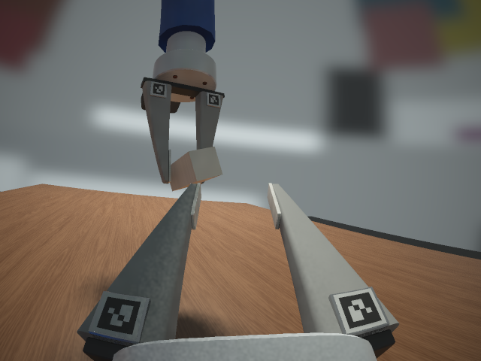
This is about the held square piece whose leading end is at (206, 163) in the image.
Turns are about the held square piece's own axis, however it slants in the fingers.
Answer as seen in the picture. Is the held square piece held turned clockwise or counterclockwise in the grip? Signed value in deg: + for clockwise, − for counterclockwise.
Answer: -15
